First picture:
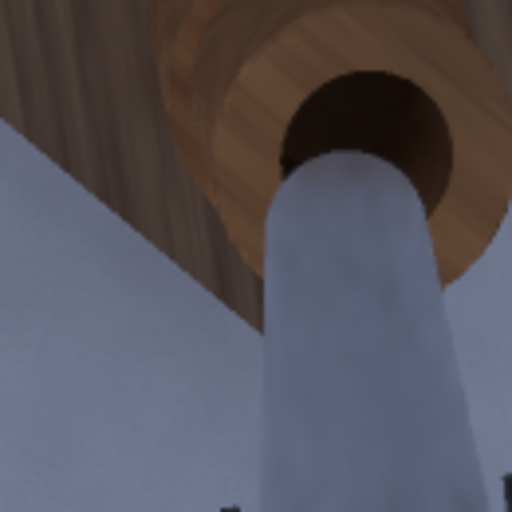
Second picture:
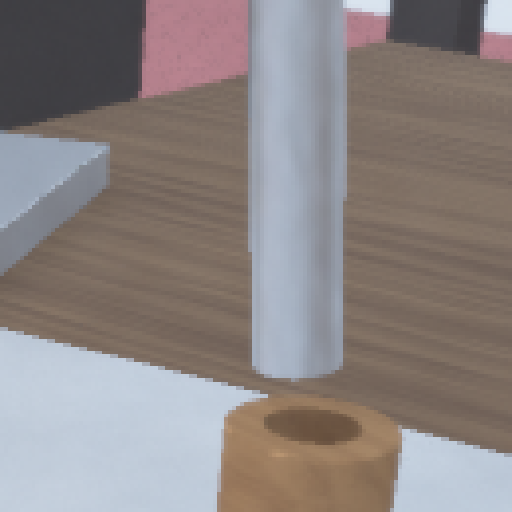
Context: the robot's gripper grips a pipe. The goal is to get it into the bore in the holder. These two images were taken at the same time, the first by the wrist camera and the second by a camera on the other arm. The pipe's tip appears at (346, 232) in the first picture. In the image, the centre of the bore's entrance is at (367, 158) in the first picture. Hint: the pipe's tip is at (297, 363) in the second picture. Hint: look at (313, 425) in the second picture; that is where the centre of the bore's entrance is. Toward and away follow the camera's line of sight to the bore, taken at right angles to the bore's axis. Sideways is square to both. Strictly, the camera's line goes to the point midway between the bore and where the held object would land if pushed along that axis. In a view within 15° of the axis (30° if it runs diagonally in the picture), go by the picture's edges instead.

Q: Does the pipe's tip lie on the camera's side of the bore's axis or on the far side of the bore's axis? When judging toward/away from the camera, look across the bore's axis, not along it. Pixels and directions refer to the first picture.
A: Far side
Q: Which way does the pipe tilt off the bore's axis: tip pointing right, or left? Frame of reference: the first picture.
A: Right
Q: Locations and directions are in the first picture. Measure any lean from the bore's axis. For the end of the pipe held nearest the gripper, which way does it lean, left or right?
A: left
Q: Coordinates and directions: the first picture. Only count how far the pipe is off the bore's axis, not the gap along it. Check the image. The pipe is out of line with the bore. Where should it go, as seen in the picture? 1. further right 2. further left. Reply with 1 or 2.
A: 1
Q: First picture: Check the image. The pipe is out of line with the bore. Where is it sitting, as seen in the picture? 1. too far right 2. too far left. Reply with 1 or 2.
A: 2
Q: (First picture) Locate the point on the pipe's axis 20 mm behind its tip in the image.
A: (355, 326)
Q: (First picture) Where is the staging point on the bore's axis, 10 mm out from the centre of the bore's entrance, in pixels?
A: (387, 192)
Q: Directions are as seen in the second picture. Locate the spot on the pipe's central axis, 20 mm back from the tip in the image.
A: (296, 215)
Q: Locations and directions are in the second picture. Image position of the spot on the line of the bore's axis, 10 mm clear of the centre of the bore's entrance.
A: (321, 355)
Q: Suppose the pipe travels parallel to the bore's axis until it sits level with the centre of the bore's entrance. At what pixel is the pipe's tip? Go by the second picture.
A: (289, 430)
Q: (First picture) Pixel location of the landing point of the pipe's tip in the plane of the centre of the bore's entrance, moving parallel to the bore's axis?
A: (329, 197)
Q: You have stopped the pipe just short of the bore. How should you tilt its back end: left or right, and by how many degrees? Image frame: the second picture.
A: Right, 6°
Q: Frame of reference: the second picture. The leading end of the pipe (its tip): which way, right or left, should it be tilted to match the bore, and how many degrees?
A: Left, 6°
